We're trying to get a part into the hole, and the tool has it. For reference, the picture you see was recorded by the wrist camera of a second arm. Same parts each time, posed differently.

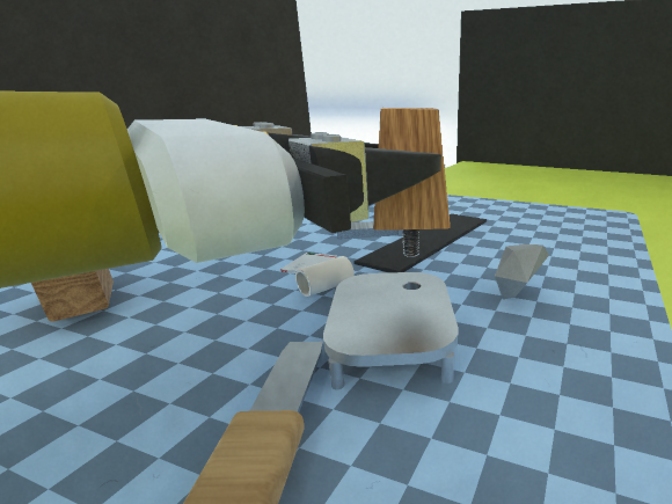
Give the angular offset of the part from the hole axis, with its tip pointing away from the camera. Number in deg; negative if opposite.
0
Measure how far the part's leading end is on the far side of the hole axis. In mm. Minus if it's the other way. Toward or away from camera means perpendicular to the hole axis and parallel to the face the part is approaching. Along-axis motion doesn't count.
0.0
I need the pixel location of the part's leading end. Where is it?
(411, 254)
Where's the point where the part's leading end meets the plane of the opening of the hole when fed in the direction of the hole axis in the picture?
(411, 285)
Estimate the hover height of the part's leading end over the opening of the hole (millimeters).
16.9 mm

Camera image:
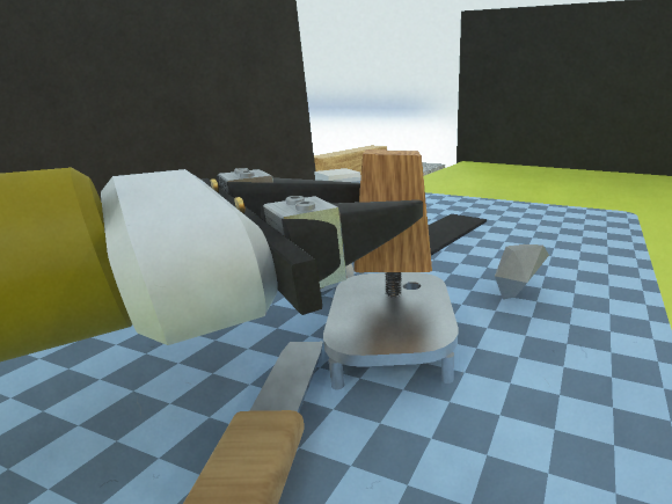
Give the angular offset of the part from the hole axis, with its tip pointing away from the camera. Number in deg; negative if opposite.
-2
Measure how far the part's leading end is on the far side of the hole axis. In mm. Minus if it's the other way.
-9.8
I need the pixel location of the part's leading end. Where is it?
(393, 293)
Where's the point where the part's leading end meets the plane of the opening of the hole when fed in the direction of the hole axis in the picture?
(393, 295)
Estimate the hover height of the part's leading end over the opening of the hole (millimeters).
0.6 mm

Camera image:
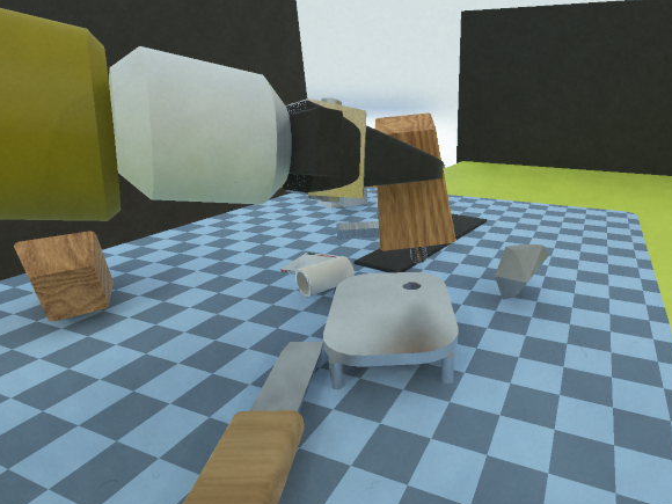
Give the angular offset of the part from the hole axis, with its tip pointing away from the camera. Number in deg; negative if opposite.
13
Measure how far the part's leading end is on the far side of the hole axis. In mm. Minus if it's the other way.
1.6
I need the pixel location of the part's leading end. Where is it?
(419, 259)
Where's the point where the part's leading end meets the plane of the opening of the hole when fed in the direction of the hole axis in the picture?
(419, 284)
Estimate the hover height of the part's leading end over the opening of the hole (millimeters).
13.6 mm

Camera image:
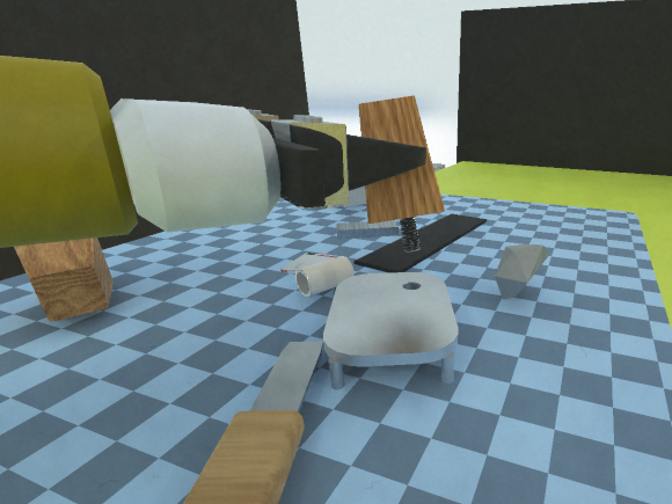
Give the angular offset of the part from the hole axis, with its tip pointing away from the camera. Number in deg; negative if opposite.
-8
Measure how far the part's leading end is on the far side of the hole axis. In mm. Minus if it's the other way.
-2.4
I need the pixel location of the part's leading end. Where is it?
(412, 250)
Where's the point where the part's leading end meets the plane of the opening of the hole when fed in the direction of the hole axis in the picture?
(413, 287)
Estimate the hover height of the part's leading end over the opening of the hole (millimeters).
19.8 mm

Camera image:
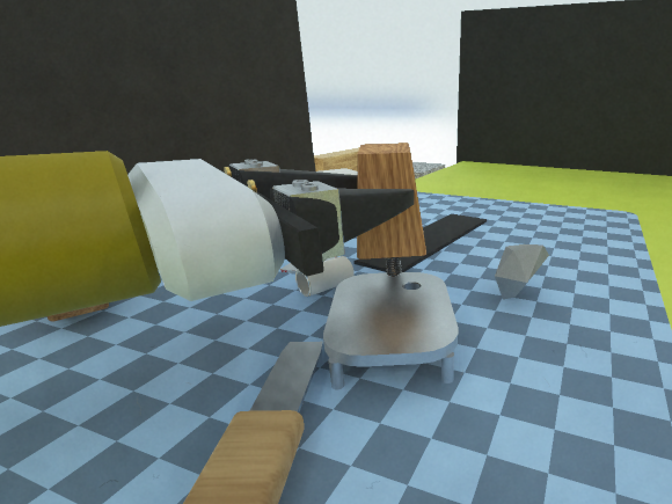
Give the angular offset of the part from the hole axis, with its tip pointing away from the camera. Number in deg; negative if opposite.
5
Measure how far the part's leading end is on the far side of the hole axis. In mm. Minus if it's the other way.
15.1
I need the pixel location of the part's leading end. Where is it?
(394, 273)
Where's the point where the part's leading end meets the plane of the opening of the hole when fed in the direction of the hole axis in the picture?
(394, 274)
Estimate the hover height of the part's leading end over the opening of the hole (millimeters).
0.5 mm

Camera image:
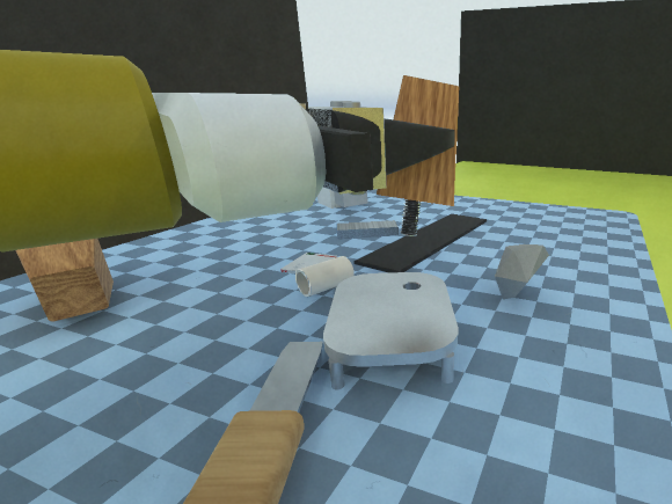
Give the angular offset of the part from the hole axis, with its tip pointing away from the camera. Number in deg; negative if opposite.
-8
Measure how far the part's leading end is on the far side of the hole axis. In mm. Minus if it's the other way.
-0.8
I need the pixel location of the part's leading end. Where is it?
(408, 234)
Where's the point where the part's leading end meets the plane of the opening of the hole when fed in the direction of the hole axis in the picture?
(409, 286)
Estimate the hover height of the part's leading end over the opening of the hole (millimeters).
27.0 mm

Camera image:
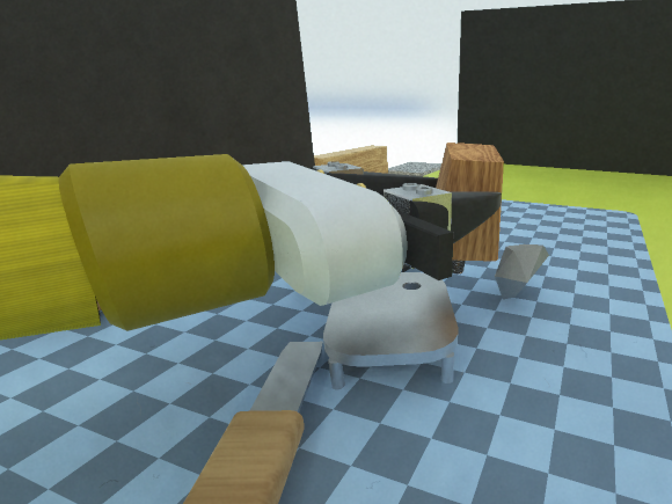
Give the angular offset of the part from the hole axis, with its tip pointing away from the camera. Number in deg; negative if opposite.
12
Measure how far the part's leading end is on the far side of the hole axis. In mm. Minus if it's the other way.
18.1
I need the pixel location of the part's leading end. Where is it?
(456, 270)
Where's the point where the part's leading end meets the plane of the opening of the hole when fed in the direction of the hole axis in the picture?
(456, 272)
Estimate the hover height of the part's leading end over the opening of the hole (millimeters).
0.9 mm

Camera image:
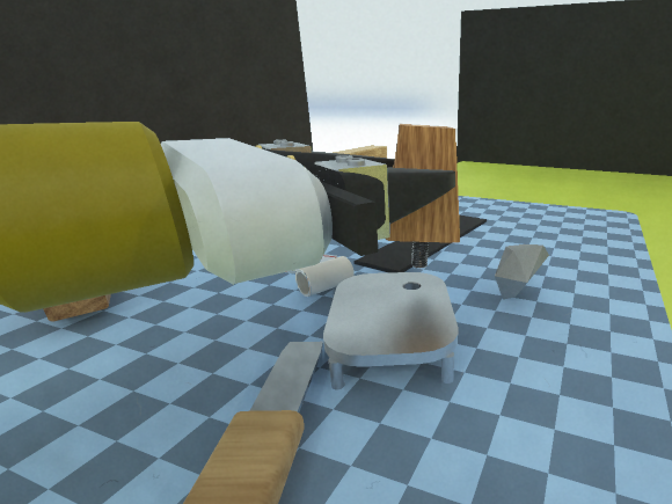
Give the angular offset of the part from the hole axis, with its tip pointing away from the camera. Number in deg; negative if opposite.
-2
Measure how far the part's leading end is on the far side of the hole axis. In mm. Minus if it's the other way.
1.5
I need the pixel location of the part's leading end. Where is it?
(419, 265)
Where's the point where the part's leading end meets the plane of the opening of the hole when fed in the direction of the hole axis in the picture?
(419, 284)
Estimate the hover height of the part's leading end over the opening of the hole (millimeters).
10.1 mm
